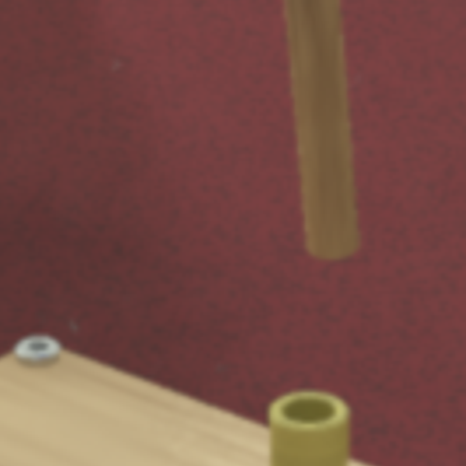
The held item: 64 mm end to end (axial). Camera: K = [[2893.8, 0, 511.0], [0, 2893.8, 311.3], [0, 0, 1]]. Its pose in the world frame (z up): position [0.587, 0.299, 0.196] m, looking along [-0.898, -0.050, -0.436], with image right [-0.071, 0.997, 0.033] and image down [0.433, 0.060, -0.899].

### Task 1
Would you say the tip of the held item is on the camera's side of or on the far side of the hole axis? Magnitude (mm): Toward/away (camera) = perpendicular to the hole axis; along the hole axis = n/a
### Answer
far side, 1 mm

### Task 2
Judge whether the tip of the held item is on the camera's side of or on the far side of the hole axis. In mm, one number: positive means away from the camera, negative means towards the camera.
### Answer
1

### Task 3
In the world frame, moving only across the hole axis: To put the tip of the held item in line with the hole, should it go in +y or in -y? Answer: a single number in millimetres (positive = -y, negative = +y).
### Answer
3

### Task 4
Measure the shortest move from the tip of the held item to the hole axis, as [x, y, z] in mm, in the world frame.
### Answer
[1.2, -2.7, 0.0]

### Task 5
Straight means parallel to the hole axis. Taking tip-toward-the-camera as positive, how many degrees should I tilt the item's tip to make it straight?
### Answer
4.2 degrees

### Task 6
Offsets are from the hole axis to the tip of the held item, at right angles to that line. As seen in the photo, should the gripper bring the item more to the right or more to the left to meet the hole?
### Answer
It should bring it more to the left.

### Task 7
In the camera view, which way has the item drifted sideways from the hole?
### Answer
To the right

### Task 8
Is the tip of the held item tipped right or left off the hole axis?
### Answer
right

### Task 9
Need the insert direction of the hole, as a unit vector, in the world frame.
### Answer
[0.00, 0.00, -1.00]

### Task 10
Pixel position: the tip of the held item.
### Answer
(333, 246)

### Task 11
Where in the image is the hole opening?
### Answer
(308, 409)

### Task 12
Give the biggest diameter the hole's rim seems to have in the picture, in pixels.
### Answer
55 px

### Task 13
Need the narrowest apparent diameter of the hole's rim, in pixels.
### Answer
26 px

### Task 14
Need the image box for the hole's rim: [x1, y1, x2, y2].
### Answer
[281, 396, 336, 422]

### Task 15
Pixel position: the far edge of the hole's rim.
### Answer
(309, 396)

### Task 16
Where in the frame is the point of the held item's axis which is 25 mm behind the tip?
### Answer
(316, 51)

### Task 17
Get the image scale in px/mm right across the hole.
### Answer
8.4

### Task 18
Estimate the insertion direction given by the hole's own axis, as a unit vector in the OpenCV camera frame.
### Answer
[-0.03, 0.90, 0.44]

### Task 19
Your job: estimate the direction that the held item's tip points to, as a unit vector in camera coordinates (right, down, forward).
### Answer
[0.04, 0.86, 0.50]

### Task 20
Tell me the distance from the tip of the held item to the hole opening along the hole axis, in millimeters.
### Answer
21 mm

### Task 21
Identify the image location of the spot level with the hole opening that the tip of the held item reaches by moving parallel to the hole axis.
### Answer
(332, 406)

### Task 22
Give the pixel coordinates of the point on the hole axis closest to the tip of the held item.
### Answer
(309, 249)

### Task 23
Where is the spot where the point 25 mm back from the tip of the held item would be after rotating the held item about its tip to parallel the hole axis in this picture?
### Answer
(334, 44)

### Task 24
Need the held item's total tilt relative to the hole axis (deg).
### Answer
6.2°
